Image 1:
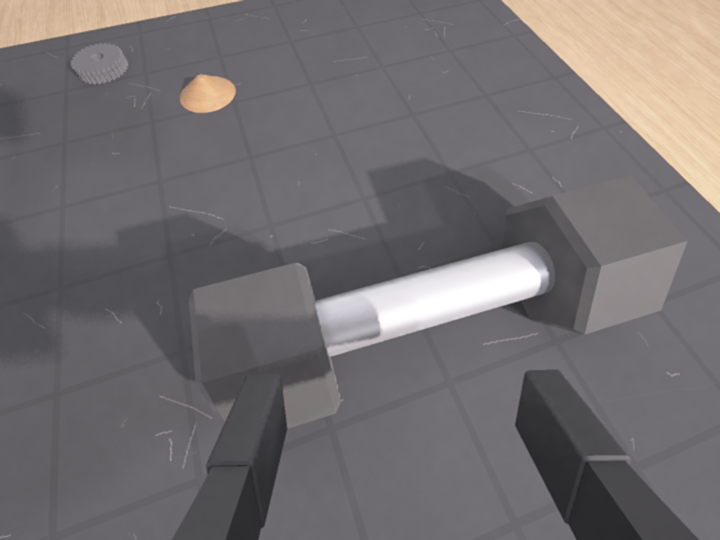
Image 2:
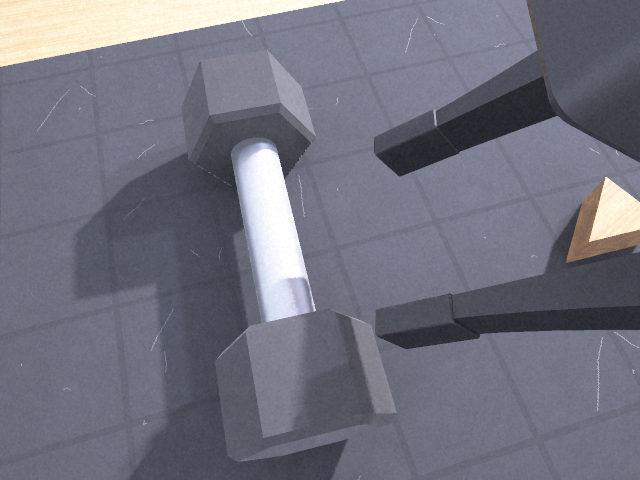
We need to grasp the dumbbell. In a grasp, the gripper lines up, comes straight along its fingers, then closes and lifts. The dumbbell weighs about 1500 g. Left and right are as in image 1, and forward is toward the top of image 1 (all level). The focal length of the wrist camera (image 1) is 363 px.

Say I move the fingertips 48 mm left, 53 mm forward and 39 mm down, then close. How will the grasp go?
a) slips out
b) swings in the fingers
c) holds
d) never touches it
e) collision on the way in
e

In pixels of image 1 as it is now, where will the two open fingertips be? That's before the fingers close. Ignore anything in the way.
[204, 286] and [348, 284]
